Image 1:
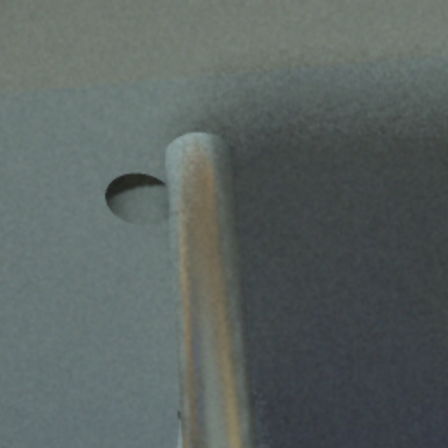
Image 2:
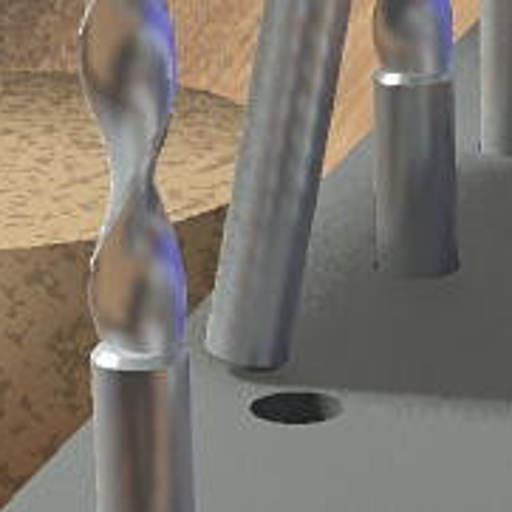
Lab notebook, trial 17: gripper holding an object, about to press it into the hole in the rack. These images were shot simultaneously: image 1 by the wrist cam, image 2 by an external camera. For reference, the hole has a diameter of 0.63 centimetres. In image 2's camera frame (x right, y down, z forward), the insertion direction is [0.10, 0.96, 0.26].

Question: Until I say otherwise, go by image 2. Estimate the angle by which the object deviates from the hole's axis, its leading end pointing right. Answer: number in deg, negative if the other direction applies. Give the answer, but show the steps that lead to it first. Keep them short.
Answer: Leading end at (245, 360)
20 mm back along its center line: (292, 87)
If it were straight, that would be at (235, 87)
The difference has a component of 57.1 px right
At about 14.96 px/mm, that's 57.1 / 14.96 = 3.8 mm
Its tail end leans asin(3.8 / 20) = 11° that way, so its leading end points left
=> -11

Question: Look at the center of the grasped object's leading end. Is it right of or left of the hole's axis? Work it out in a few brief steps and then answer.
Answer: Leading end at (245, 360), hole at (296, 407)
Gap along the axis ≈ 0.6 mm
Pushed straight in, it lands at (245, 368)
Its miss has a component of 50.0 px left
Scale that way ≈ 14.89 px/mm
Offset = 50.0 / 14.89 = 3.4 mm
=> Left

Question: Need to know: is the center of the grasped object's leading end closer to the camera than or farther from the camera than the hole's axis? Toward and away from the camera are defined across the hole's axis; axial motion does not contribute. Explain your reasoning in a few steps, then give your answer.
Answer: Image 2: leading end at (245, 360), hole at (296, 407)
Image 1: leading end at (198, 150), hole at (140, 200)
Let g be the gap along the axis, d the offset away from image 2's camera, and s the offset to the right in image 2
s ≈ -3.4 mm
In image 2 it looks 3.4 mm out along the axis: 0.93 g + 0.36 d = 3.4
In image 1 it looks 4.3 mm across the axis (right is positive): 0.8 d + 0.6 s = 4.3
Solving: g = 0.6 mm, d = 7.9 mm
=> Farther

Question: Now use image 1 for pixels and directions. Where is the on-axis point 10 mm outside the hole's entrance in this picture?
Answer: (129, 280)

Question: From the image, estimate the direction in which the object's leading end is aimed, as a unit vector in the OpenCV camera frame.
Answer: [-0.11, -0.89, 0.44]

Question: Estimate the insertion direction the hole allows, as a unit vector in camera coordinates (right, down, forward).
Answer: [0.00, -0.81, 0.58]

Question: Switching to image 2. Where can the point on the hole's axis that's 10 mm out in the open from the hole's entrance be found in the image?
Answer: (292, 268)

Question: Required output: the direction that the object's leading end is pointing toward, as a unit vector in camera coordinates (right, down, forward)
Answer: [-0.10, 0.96, 0.27]

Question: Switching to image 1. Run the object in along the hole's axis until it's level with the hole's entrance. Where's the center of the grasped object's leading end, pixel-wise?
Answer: (199, 145)

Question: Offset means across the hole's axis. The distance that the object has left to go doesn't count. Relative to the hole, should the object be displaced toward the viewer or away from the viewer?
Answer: Away from the viewer

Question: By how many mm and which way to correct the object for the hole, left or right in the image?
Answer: 4.5 mm left

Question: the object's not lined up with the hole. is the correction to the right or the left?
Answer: to the left
